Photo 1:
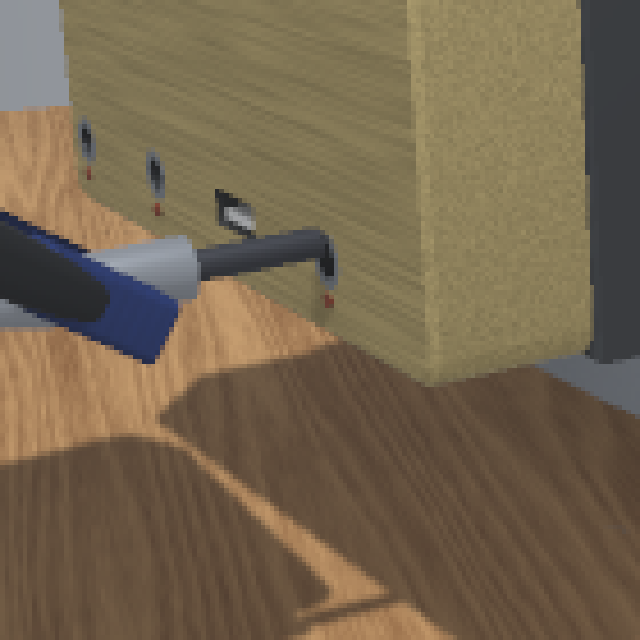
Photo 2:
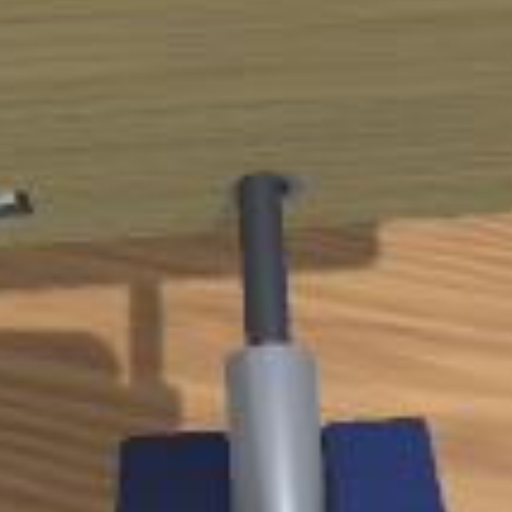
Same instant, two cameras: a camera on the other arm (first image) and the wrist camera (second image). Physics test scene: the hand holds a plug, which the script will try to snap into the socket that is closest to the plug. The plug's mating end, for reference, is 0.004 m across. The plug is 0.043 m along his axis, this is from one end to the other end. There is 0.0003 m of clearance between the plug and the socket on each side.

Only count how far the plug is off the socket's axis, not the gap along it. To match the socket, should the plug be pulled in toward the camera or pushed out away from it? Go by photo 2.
Pushed out

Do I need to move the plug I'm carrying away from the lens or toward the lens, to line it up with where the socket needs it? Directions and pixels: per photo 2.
I need to move it away from the lens.
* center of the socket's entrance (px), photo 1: (326, 260)
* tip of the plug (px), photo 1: (321, 241)
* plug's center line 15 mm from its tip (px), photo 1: (209, 263)
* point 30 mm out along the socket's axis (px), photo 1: (97, 305)
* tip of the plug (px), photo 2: (257, 179)
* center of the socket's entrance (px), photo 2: (265, 188)
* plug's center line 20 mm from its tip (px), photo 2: (270, 381)
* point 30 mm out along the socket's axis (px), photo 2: (286, 496)
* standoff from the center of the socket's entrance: 0 mm
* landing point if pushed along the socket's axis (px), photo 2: (257, 178)
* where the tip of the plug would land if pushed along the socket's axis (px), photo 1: (323, 241)
